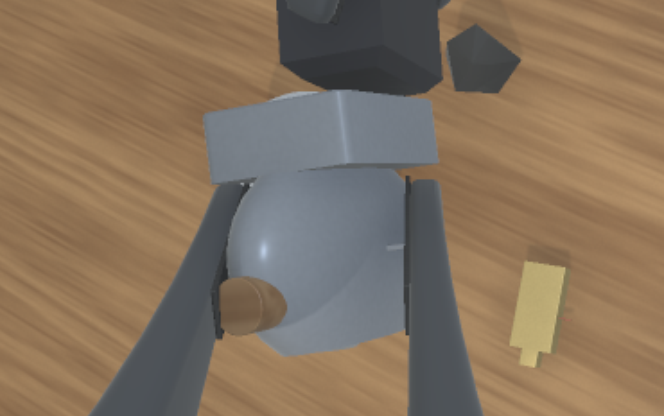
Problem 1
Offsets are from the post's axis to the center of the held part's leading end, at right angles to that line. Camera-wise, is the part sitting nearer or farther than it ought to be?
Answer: nearer

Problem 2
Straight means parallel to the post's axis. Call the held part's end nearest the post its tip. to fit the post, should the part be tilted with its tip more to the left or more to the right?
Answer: right

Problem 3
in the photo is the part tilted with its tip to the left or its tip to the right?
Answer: left

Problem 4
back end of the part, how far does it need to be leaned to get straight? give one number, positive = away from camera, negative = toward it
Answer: -7°

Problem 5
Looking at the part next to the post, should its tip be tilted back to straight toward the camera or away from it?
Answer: Its tip should be tilted back away from the camera.

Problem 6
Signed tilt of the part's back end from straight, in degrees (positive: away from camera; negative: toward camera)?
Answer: +7°

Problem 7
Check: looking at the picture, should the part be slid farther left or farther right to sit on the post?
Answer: Farther right

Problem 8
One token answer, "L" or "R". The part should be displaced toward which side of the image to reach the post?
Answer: R
